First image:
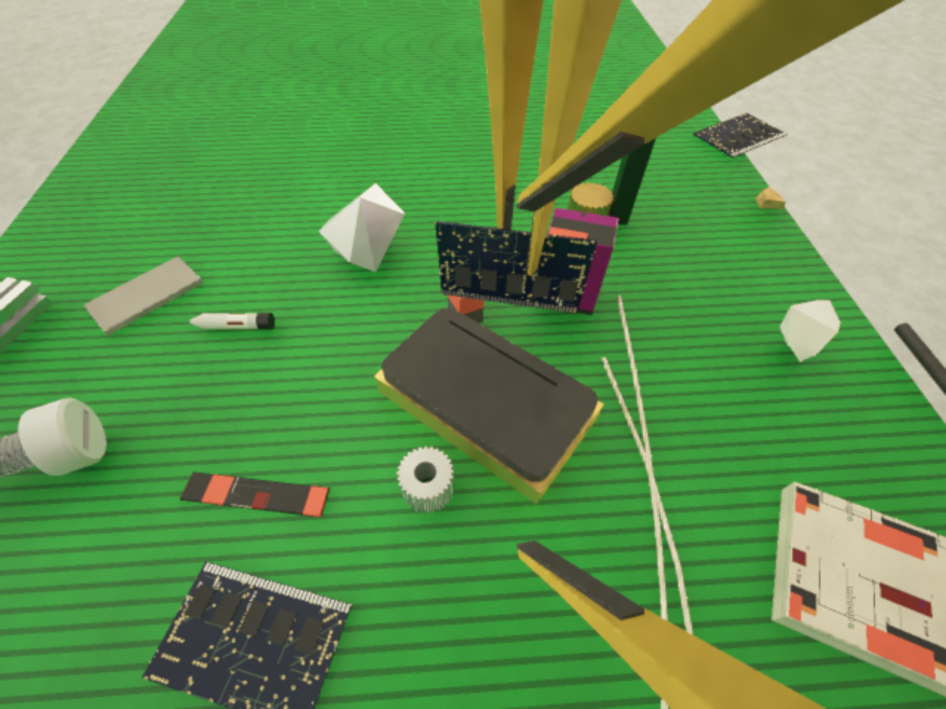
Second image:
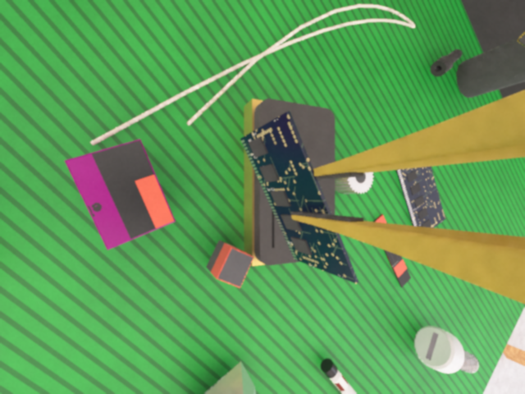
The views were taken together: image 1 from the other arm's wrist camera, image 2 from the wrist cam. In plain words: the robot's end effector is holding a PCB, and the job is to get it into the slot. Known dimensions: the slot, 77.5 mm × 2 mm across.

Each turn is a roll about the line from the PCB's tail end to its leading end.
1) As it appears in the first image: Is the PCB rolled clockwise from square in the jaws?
No
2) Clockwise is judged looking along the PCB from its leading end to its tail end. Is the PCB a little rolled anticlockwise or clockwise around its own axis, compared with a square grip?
Clockwise
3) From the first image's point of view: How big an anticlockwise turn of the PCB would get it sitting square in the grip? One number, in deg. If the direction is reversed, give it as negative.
-27
